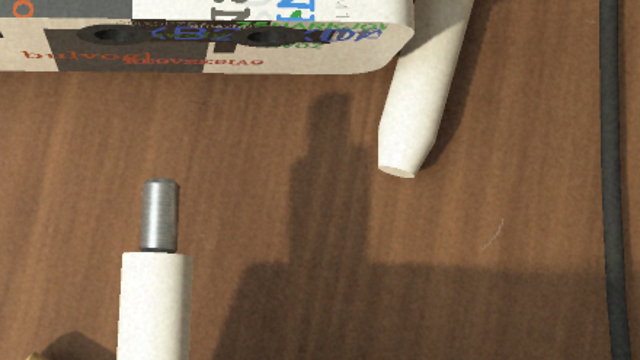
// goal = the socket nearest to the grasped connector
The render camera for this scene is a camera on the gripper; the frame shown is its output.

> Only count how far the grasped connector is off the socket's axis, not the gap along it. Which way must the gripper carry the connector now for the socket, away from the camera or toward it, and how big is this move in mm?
Away from the camera, 2.7 mm.

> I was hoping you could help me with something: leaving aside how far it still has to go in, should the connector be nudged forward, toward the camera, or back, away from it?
back

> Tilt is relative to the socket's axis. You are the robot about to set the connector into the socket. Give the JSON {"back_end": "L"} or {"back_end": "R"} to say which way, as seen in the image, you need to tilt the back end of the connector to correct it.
{"back_end": "R"}

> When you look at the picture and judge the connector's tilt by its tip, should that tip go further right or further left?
The tip should go further left.

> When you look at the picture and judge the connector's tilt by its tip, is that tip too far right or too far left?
The tip is too far right.

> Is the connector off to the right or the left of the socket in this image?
The right
